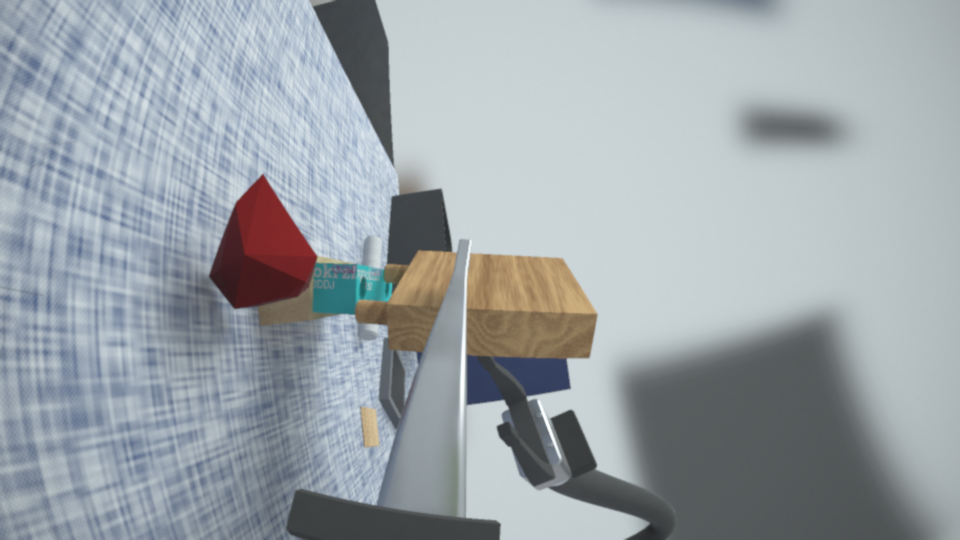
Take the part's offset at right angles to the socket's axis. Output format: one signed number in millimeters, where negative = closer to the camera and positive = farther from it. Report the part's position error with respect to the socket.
-13.0
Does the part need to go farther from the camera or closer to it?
Farther from the camera, by 13.0 mm.
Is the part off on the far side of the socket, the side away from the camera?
No
